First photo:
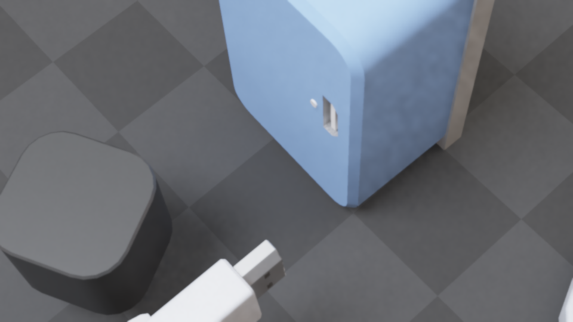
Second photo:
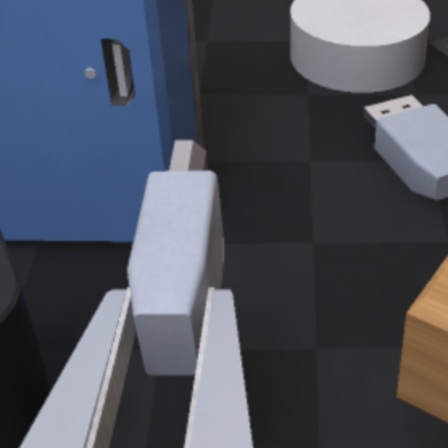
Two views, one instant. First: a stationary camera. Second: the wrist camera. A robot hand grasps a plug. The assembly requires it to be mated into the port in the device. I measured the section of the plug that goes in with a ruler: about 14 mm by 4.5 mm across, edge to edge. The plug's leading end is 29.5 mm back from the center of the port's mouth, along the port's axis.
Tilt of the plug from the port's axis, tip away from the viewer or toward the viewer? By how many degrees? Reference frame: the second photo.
toward, 1°
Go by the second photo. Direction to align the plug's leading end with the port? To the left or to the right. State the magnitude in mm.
left, 16 mm
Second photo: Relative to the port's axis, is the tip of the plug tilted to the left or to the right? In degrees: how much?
left, 1°
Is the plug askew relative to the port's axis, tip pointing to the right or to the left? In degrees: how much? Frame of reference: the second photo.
left, 1°
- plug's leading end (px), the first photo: [277, 259]
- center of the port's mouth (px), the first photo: [330, 118]
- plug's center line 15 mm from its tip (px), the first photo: [220, 306]
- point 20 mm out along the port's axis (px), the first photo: [259, 173]
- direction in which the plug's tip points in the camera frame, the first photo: [0.76, -0.61, 0.23]
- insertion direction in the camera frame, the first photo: [0.76, -0.59, 0.25]
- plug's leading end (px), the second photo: [194, 174]
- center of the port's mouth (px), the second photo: [119, 73]
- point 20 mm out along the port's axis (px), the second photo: [97, 136]
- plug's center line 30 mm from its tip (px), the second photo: [171, 320]
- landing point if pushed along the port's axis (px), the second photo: [212, 76]
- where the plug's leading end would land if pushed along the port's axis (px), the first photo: [384, 173]
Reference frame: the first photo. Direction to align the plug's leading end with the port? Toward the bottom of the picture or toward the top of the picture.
up
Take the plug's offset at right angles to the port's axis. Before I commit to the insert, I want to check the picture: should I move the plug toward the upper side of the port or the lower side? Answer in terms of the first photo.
Move it toward the upper side in the picture.
